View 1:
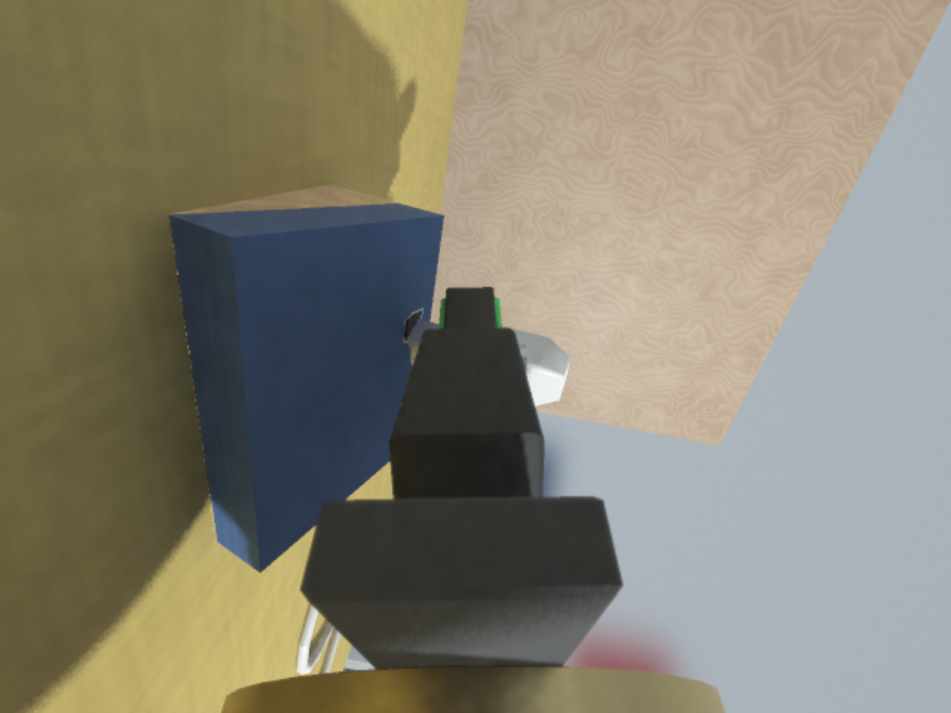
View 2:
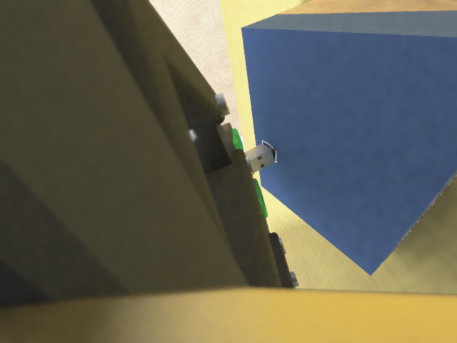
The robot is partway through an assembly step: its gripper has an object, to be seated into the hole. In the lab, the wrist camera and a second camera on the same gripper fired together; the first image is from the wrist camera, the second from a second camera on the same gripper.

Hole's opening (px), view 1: (412, 327)
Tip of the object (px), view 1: (414, 338)
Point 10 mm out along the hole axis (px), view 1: (443, 339)
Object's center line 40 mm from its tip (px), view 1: (560, 377)
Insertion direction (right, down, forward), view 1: [-0.88, -0.34, 0.34]
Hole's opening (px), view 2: (269, 152)
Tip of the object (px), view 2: (268, 153)
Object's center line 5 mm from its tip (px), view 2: (258, 159)
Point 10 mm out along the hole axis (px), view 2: (251, 164)
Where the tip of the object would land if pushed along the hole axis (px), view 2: (272, 151)
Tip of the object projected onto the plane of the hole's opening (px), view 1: (407, 335)

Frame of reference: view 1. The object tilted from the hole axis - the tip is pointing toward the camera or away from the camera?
Toward

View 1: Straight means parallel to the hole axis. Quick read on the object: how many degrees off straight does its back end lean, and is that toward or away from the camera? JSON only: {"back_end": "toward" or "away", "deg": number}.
{"back_end": "away", "deg": 5.7}

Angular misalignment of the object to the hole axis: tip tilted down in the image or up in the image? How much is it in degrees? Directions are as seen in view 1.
Down, 5.9°

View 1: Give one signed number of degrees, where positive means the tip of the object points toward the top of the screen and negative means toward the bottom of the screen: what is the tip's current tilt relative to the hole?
-5.9

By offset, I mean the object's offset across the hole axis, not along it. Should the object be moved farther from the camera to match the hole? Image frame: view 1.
Yes

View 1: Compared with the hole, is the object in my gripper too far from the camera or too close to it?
It's too close to the camera.

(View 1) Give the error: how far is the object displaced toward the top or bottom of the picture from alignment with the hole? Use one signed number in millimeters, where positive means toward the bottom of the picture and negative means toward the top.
+2.7 mm

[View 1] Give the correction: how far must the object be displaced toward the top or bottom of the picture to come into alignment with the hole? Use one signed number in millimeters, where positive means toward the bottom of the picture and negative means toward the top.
-2.7 mm

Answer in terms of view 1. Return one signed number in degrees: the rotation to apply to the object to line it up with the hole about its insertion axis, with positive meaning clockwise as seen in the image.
21.3

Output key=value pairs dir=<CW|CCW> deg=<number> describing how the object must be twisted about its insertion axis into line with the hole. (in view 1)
dir=CW deg=21.3
